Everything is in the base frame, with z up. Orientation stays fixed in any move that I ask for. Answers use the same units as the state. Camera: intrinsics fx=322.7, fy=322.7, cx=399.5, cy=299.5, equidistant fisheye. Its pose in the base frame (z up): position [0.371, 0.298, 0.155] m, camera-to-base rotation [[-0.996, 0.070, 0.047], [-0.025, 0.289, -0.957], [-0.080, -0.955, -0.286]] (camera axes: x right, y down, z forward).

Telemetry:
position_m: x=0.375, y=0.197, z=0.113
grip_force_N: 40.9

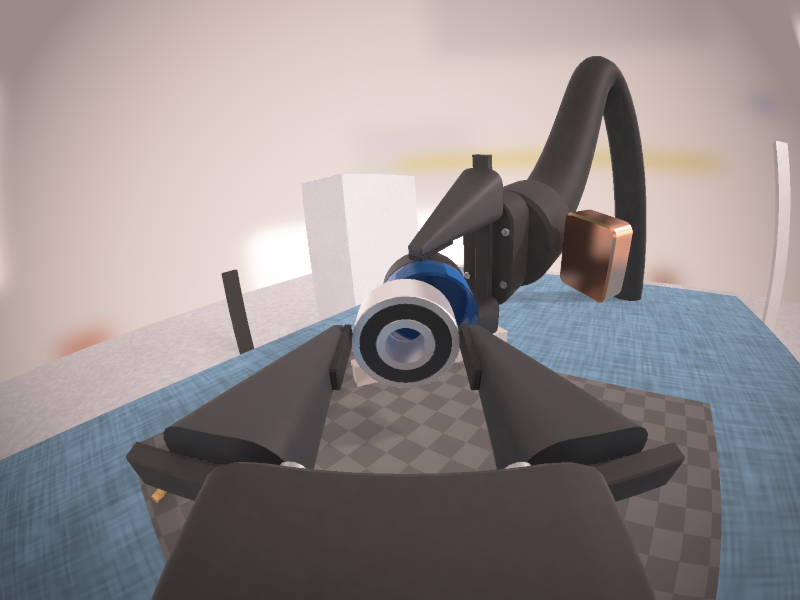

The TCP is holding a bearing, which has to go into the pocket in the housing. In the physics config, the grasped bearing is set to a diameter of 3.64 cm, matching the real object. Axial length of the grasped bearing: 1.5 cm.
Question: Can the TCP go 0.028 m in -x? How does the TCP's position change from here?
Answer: x=-0.028, y=0.000, z=0.000
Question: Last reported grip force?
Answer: 40.9 N
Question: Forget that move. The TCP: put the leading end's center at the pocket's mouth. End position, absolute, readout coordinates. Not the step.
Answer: x=0.366, y=0.185, z=0.110
